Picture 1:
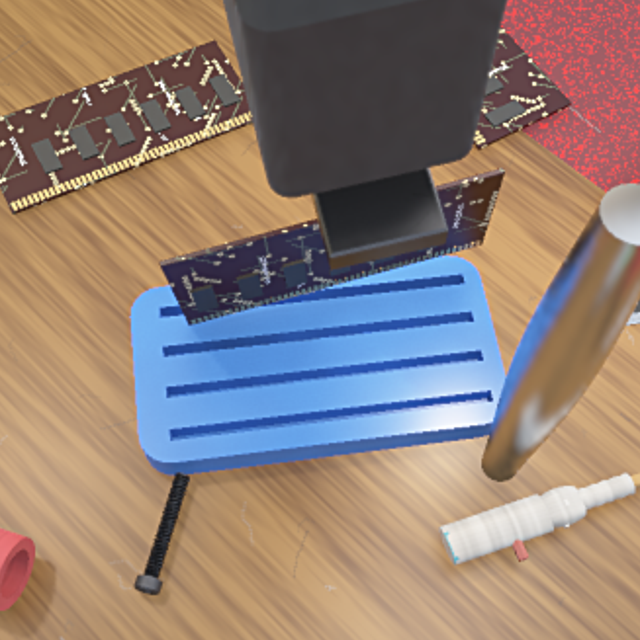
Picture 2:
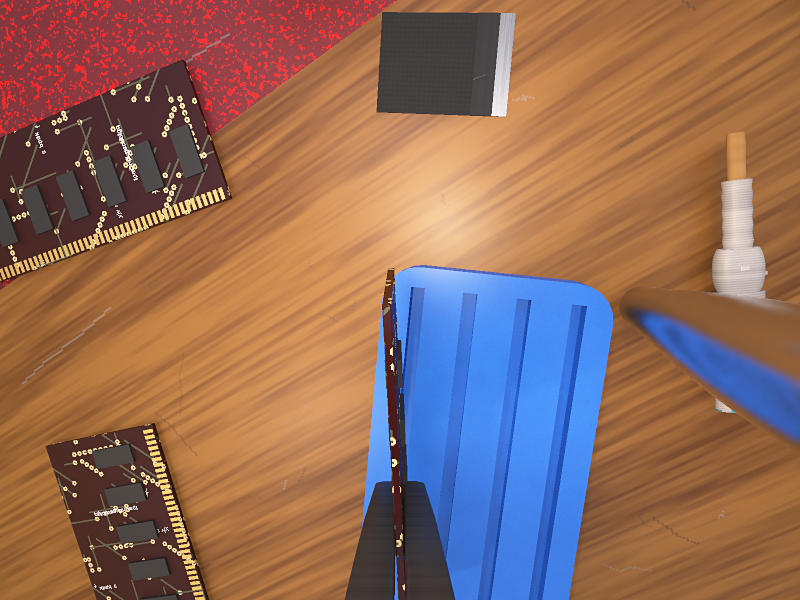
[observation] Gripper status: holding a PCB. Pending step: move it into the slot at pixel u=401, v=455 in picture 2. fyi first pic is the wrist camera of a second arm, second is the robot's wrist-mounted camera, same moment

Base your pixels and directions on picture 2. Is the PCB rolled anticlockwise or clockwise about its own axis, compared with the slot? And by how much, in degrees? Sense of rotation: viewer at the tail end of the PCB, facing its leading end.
Anticlockwise, 8°

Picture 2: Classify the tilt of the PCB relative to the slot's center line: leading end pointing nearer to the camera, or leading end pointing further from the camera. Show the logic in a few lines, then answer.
Leading end at (400, 440)
30 mm back along its center line: (400, 508)
If it were straight, that would be at (380, 497)
The difference has a component of 4.7 px further from the camera
At about 4.18 px/mm, that's 4.7 / 4.18 = 1.1 mm
Its tail end leans asin(1.1 / 30) = 2° that way, so its leading end points nearer to the camera
So: Nearer

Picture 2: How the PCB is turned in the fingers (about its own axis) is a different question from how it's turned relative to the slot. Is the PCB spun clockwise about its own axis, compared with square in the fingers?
No

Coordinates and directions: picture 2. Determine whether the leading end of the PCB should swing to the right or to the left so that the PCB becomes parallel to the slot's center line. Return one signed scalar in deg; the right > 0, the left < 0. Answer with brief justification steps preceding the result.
Leading end at (400, 440)
30 mm back along its center line: (400, 508)
If it were straight, that would be at (380, 497)
The difference has a component of 22.4 px to the right
At about 4.59 px/mm, that's 22.4 / 4.59 = 4.9 mm
Its tail end leans asin(4.9 / 30) = 9° that way, so its leading end points to the left
So: +9

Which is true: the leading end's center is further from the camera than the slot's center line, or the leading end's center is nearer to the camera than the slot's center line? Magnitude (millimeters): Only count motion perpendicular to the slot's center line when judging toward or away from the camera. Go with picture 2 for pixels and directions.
Nearer, 7.0 mm

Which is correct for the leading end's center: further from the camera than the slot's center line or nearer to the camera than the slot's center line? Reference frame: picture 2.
Nearer

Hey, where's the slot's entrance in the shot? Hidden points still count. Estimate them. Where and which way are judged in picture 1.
(313, 295)

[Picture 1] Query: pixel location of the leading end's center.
(336, 283)

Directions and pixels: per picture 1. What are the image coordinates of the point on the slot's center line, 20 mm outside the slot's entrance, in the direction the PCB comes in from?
(314, 259)

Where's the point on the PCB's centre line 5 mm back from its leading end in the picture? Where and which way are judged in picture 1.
(335, 276)

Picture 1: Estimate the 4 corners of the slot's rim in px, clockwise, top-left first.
(160, 307), (461, 274), (463, 284), (161, 317)

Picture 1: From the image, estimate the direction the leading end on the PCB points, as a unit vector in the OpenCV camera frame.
[0.02, 0.23, 0.97]

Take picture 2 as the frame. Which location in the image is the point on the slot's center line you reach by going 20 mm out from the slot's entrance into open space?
(390, 491)

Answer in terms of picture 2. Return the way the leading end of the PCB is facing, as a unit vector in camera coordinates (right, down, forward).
[0.00, -0.22, 0.98]

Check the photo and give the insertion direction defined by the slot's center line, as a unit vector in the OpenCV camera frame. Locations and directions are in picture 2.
[0.14, -0.13, 0.98]

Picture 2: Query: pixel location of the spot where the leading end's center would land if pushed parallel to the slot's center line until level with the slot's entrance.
(402, 432)

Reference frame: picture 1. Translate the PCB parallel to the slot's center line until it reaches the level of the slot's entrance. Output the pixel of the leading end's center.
(335, 292)
